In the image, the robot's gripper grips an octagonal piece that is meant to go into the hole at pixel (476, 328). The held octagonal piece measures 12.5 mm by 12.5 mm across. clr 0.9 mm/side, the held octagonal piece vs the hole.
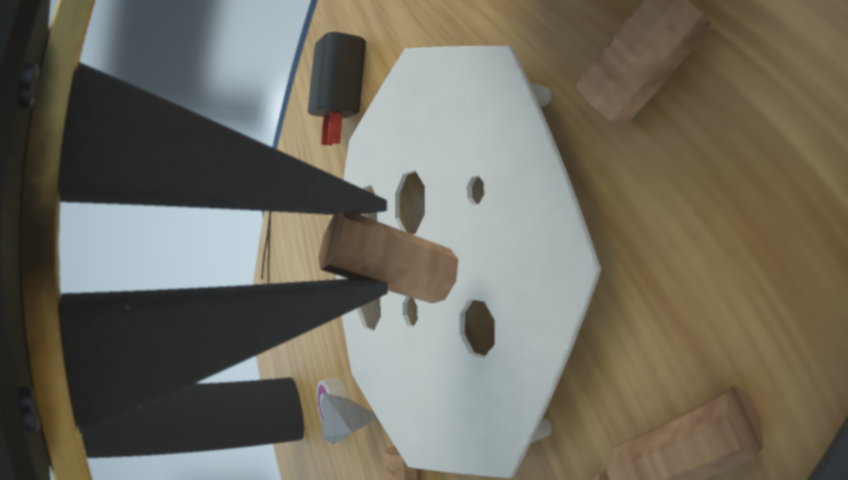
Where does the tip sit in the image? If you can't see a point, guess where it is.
(441, 276)
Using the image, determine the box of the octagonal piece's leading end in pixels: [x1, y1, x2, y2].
[425, 249, 458, 303]
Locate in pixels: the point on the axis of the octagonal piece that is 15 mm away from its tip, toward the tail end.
(384, 257)
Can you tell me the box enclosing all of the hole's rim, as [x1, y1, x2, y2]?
[459, 299, 494, 357]
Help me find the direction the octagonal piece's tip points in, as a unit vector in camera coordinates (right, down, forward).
[0.83, 0.31, 0.45]
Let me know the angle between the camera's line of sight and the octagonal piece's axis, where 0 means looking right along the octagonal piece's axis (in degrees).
59
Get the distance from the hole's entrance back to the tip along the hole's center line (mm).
11
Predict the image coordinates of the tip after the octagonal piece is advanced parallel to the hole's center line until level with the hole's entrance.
(479, 274)
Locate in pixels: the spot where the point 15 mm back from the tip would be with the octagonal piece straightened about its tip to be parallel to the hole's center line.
(382, 279)
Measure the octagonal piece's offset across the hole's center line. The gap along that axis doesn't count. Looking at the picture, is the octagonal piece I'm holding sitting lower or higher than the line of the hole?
higher
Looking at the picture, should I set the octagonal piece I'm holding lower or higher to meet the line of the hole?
lower
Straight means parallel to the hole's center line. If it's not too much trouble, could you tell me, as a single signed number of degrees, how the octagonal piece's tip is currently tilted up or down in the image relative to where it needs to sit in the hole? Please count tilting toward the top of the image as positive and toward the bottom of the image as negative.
-18°
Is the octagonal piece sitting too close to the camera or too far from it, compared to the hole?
Too close
